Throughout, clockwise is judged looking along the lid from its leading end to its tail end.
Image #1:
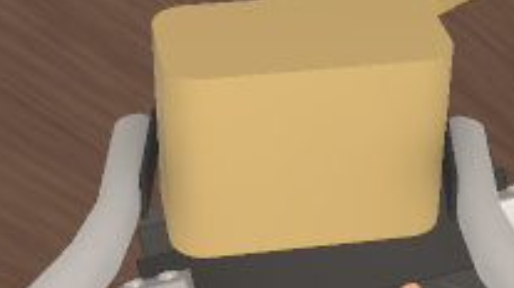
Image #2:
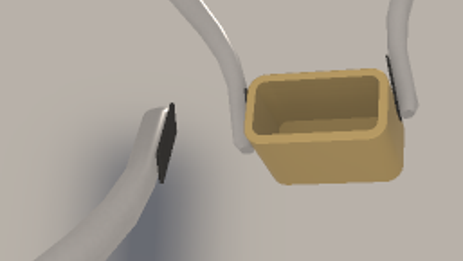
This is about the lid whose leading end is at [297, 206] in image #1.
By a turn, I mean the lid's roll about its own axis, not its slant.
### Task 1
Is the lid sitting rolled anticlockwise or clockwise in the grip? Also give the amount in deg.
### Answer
11.4° clockwise
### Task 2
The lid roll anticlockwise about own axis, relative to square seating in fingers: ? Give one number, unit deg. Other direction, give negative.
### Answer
-11.4
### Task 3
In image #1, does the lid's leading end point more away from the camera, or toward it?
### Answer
Away
